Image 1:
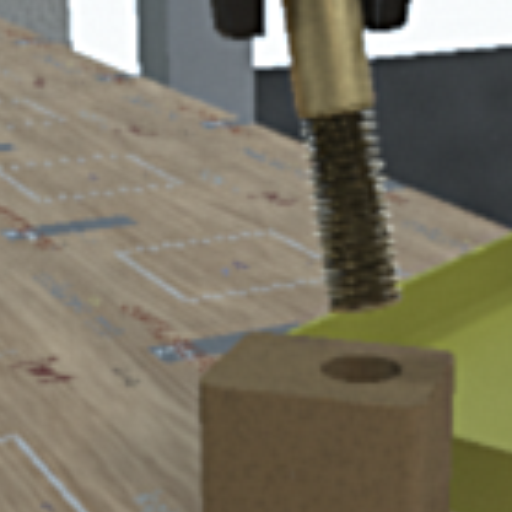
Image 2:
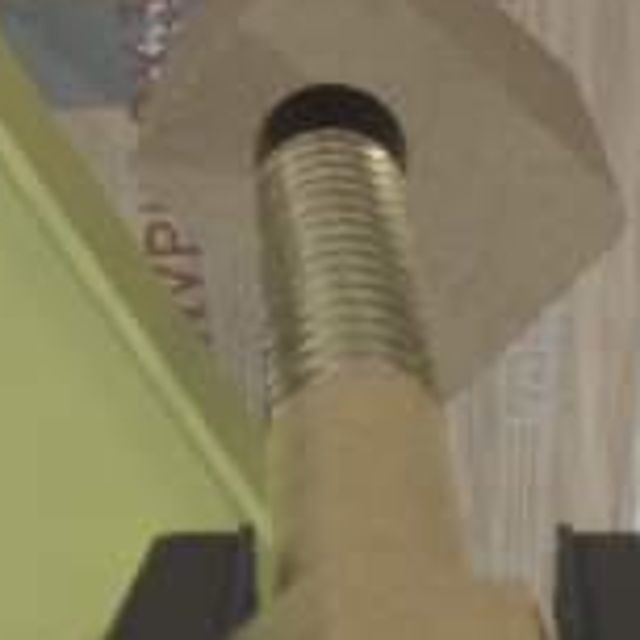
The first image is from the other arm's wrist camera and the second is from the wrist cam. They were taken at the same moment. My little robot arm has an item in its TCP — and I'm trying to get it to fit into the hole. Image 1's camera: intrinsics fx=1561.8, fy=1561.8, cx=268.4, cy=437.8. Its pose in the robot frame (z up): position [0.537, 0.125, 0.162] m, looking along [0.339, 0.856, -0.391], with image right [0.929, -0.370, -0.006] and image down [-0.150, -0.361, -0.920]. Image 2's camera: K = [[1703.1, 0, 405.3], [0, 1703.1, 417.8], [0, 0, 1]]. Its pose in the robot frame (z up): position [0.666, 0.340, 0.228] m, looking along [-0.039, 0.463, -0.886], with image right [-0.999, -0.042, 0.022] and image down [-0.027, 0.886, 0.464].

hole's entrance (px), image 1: [361, 368]
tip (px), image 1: [364, 305]
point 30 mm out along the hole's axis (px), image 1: [363, 228]
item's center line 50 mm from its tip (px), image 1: [328, 57]
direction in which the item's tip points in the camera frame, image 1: [0.16, 0.96, 0.24]
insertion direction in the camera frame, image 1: [0.01, 0.92, 0.39]
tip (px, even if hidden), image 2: [328, 194]
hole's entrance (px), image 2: [331, 158]
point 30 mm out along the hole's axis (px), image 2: [325, 262]
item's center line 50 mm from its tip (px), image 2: [366, 526]
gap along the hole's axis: 0.0140 m
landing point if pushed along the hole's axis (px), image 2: [331, 149]
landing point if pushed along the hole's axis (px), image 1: [363, 370]
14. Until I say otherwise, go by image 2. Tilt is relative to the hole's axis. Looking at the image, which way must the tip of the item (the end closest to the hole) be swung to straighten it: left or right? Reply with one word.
right
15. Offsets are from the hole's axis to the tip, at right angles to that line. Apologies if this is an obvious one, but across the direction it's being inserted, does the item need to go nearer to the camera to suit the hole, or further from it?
further
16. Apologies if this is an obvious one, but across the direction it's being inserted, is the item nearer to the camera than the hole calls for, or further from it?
nearer
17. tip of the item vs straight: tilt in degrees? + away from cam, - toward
-12°
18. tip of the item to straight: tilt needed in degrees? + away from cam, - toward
+12°
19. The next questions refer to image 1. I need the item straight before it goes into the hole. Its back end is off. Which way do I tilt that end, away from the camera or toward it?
Toward the camera.
